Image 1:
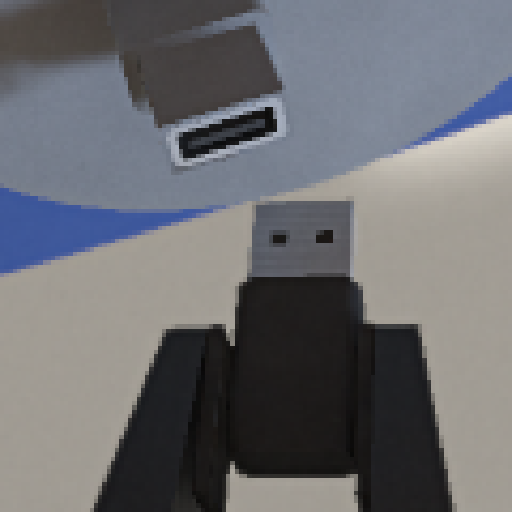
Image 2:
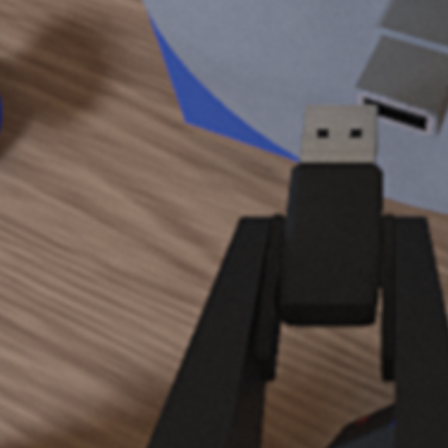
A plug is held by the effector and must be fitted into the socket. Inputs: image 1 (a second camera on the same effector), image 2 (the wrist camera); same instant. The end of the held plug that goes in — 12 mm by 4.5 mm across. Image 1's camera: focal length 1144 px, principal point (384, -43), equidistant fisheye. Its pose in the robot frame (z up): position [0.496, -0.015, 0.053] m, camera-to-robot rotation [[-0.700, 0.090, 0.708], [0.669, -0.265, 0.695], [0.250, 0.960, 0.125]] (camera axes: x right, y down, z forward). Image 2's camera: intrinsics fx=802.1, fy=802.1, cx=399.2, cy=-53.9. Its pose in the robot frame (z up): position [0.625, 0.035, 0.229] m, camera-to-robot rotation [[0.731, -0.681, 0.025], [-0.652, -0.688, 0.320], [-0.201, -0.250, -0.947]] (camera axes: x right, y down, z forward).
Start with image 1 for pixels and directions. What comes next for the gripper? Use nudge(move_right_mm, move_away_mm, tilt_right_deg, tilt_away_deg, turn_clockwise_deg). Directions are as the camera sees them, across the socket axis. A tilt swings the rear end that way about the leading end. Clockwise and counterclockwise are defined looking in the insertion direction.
nudge(-5.2, -9.2, 21, 0, 0)
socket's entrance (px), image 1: (227, 133)
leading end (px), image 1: (305, 210)
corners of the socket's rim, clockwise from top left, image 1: (175, 134), (273, 104), (278, 131), (183, 160)
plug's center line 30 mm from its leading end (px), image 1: (294, 433)
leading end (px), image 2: (341, 112)
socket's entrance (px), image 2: (394, 113)
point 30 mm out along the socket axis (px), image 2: (324, 267)
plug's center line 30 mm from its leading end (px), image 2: (330, 288)
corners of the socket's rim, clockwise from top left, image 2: (362, 95), (427, 116), (426, 131), (363, 111)
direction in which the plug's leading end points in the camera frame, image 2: [0.00, -0.66, 0.75]
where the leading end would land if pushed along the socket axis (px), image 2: (361, 75)
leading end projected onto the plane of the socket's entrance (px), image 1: (285, 163)

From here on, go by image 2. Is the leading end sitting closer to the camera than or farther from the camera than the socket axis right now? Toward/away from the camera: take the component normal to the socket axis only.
closer
